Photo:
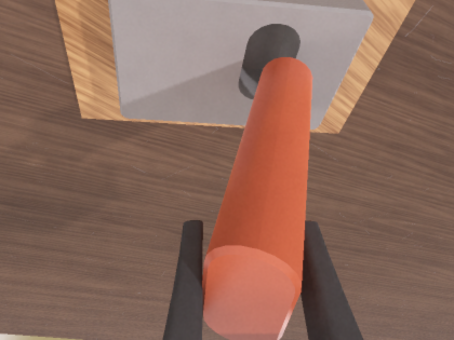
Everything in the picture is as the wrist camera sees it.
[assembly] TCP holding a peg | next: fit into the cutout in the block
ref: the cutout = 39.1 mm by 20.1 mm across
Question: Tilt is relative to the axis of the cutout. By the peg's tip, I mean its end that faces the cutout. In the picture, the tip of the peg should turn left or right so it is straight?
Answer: left
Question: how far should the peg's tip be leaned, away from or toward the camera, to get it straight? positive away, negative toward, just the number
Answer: -14°
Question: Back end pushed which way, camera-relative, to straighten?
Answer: Away from the camera.
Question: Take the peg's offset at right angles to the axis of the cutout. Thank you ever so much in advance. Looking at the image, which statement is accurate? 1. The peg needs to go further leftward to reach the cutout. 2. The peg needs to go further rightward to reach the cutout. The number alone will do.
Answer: 1
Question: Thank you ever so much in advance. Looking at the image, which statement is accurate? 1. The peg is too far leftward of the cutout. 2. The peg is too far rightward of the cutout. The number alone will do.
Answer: 2
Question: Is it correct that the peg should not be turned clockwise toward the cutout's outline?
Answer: No
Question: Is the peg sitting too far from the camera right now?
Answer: Yes
